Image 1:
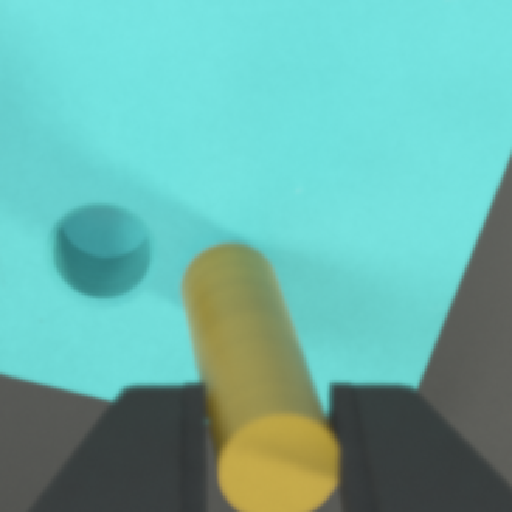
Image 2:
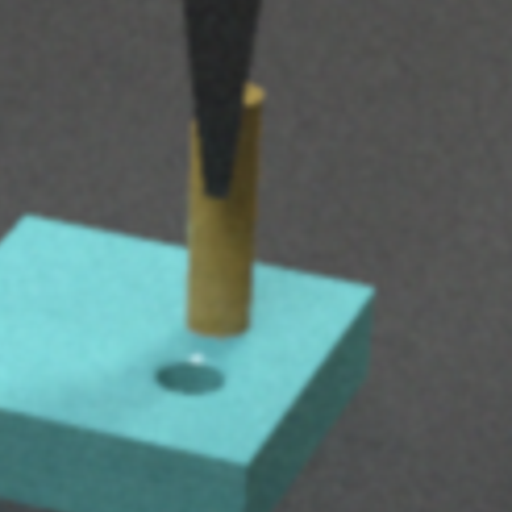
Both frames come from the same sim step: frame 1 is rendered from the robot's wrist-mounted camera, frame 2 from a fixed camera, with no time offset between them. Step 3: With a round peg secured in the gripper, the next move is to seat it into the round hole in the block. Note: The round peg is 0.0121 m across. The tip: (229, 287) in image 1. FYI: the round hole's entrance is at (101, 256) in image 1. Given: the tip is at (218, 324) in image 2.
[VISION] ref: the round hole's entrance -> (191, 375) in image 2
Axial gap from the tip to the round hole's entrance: 1.9 mm
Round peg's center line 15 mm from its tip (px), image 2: (221, 247)
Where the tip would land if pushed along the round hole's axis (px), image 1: (228, 281)
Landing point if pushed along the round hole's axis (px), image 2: (217, 333)
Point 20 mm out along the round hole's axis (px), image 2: (195, 274)
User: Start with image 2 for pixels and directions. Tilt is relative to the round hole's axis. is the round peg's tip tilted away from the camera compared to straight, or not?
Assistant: no
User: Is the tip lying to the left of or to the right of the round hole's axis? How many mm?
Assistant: 4.4 mm right
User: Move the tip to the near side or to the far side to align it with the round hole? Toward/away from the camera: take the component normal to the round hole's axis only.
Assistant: Near side
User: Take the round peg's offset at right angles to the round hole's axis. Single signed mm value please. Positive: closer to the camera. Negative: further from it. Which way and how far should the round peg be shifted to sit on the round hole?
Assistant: 15.5
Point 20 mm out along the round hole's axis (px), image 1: (94, 325)
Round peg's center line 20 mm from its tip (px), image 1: (249, 359)
